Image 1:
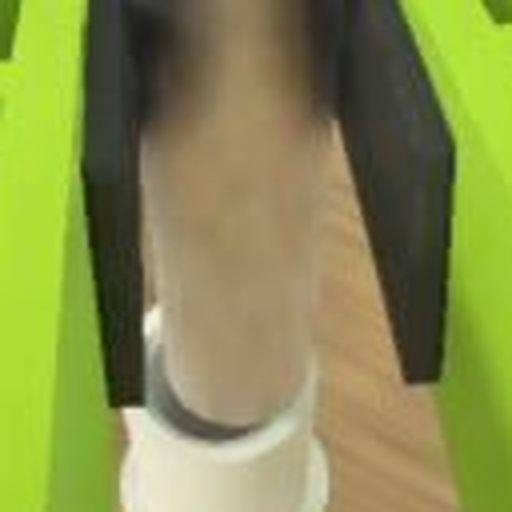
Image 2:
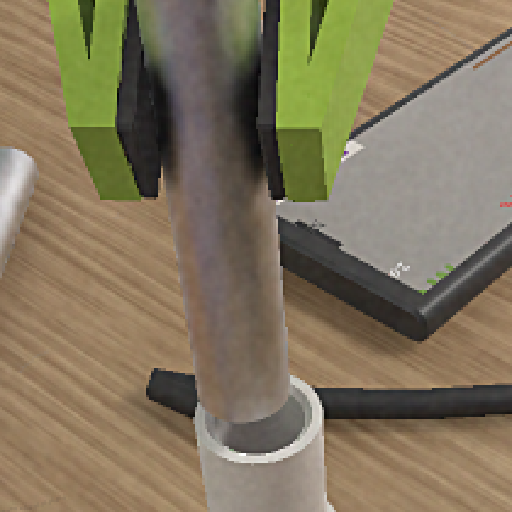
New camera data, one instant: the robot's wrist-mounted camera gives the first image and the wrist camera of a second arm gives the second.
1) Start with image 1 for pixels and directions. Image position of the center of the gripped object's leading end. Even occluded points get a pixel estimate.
[238, 359]

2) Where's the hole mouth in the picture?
[218, 371]

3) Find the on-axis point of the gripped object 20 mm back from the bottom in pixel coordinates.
[237, 231]

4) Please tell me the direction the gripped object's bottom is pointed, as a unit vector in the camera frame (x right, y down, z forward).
[0.05, 0.65, 0.76]

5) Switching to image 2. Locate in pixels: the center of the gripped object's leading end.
[244, 389]

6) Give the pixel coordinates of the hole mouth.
[258, 415]

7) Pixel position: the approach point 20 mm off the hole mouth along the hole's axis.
[246, 293]

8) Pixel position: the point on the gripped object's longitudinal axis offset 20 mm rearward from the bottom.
[229, 260]

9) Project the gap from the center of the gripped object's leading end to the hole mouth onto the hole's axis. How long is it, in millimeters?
3.7 mm

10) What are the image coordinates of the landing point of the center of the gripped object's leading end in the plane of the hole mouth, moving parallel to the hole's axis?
[246, 410]

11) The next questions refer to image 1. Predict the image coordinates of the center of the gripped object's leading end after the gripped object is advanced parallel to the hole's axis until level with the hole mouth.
[238, 379]

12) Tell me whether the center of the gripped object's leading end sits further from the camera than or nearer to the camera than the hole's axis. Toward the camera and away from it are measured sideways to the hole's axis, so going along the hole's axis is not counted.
Nearer

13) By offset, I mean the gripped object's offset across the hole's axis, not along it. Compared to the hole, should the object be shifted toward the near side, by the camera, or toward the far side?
Toward the far side, 0.8 mm.

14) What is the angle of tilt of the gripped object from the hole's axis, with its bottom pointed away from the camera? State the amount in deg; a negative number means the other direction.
1

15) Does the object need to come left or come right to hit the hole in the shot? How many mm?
Left, 1.6 mm

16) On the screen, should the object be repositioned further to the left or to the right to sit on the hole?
It should be repositioned further to the left.

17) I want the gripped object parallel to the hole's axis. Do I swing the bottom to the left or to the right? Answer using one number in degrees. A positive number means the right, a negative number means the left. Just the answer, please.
1

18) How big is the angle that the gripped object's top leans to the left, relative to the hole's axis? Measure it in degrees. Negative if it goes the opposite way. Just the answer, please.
-1
